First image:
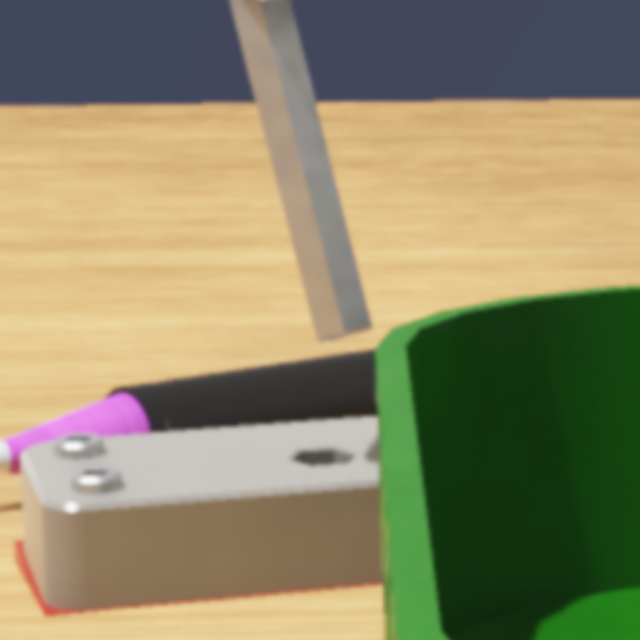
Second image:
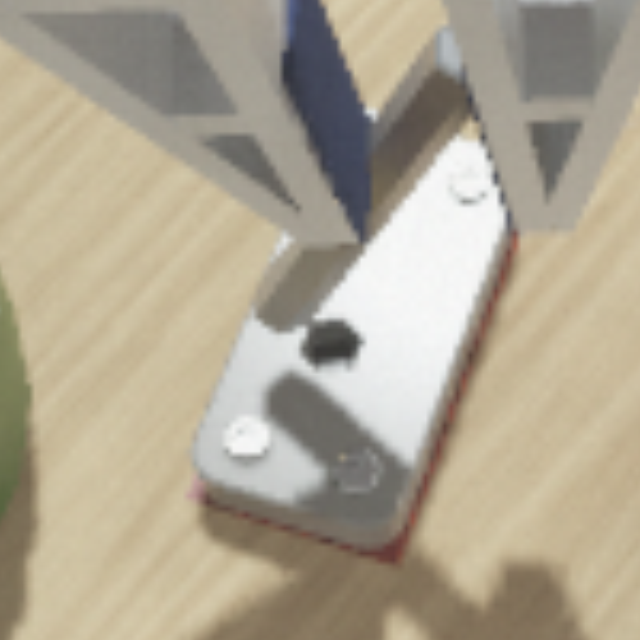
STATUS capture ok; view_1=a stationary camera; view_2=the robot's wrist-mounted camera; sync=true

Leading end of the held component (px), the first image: [345, 336]
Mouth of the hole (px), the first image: [323, 456]
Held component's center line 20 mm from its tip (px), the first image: [295, 139]
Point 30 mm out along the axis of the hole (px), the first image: [319, 162]
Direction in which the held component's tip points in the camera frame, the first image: [0.24, 0.97, 0.02]
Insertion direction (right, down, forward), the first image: [-0.03, 0.97, 0.24]
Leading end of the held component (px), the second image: [280, 308]
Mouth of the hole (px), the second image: [331, 345]
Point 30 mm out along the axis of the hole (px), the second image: [311, 248]
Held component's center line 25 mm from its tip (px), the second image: [355, 208]
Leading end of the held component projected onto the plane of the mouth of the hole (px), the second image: [291, 348]
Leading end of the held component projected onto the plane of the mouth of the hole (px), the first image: [347, 465]
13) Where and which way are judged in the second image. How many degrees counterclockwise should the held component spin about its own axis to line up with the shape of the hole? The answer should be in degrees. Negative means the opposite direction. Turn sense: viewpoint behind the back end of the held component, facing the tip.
-19
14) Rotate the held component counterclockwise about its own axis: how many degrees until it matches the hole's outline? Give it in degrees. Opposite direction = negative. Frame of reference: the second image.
-19
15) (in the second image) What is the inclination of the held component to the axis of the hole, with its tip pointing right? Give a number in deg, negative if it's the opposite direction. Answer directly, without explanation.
-20
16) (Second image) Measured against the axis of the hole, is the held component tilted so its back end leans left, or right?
Right
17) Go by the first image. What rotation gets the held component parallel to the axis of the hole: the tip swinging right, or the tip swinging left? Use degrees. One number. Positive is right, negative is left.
-13
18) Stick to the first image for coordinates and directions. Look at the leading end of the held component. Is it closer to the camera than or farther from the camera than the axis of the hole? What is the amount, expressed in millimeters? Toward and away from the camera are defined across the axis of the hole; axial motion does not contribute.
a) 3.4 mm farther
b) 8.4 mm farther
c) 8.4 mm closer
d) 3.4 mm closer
d
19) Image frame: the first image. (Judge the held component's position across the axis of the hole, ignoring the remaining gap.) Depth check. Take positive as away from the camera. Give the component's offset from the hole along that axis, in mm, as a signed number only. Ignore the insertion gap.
-3.4
